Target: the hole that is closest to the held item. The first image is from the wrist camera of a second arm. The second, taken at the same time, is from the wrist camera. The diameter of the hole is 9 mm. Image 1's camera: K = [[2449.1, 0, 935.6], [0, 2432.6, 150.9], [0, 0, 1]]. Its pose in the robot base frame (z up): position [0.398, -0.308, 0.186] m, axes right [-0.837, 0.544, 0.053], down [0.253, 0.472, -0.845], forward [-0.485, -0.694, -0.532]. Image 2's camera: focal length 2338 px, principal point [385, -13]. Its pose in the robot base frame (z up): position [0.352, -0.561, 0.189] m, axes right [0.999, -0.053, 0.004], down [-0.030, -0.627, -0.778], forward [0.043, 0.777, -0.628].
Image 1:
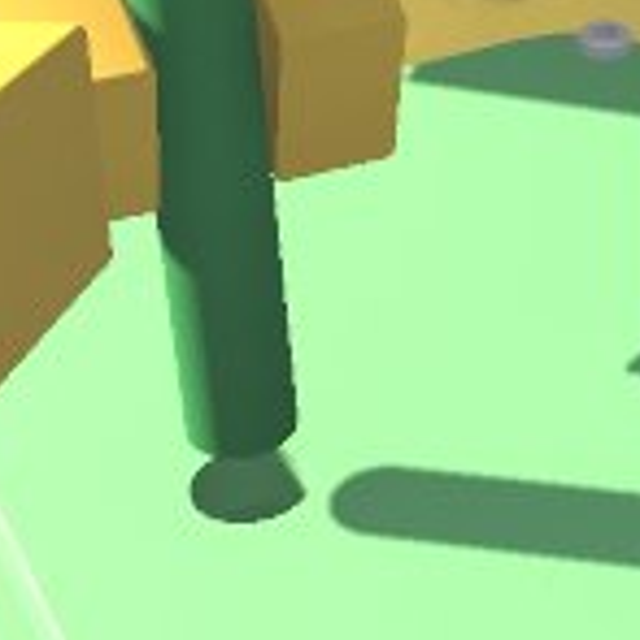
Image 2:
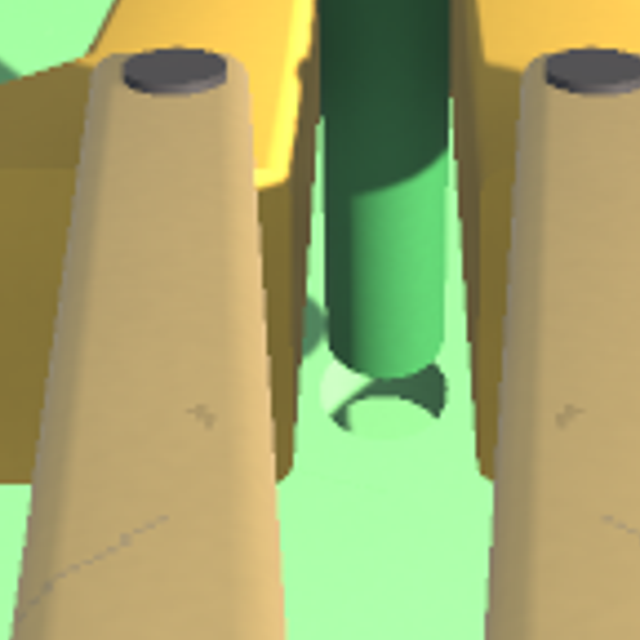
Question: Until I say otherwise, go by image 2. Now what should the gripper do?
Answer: It's lined up and straight, so push it straight in.
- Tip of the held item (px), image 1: [242, 424]
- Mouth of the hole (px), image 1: [250, 484]
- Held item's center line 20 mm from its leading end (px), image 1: [214, 199]
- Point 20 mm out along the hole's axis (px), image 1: [223, 267]
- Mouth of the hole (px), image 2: [383, 390]
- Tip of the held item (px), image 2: [385, 334]
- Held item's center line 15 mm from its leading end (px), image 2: [385, 174]
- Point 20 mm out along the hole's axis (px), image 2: [384, 183]
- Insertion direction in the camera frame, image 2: [0.00, 0.78, 0.63]
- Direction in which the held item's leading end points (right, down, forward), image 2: [0.00, 0.78, 0.63]
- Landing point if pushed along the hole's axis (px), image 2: [385, 390]
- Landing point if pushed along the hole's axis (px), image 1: [249, 484]
